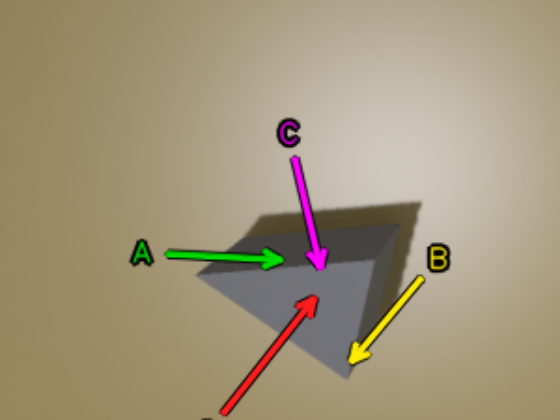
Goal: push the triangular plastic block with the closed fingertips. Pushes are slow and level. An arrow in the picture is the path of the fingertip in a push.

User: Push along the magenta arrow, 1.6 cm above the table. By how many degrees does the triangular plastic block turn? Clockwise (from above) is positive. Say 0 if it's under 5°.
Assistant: 0
